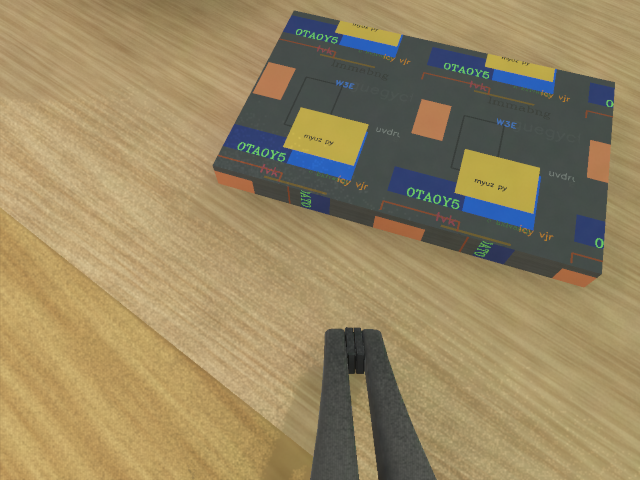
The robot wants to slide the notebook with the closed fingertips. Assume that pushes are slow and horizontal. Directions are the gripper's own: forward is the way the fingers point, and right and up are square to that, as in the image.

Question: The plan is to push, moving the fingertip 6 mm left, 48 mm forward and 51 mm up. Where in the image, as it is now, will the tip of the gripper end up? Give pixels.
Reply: (335, 163)

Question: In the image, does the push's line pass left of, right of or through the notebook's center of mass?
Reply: Left of it

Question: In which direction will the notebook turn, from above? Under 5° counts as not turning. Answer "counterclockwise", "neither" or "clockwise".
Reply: clockwise
